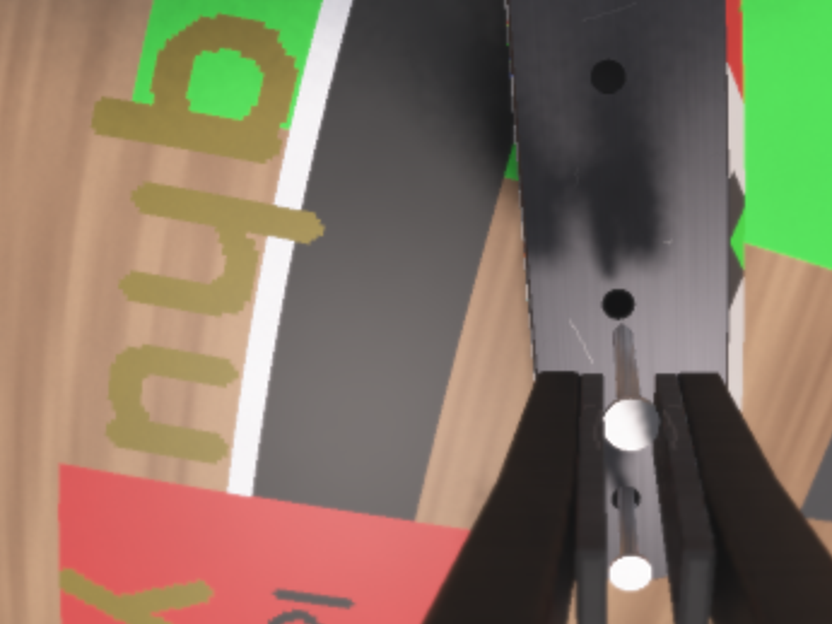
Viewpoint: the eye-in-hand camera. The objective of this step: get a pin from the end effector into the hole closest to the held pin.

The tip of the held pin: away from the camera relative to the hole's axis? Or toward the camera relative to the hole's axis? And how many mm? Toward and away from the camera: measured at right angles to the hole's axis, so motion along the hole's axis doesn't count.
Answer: Away, 0.2 mm
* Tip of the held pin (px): (621, 324)
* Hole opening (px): (618, 304)
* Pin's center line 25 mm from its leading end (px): (630, 412)
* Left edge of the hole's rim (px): (601, 305)
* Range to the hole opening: 11.5 cm
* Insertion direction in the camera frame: [0.00, -0.46, 0.89]
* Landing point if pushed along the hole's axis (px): (619, 305)
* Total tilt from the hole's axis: 0°
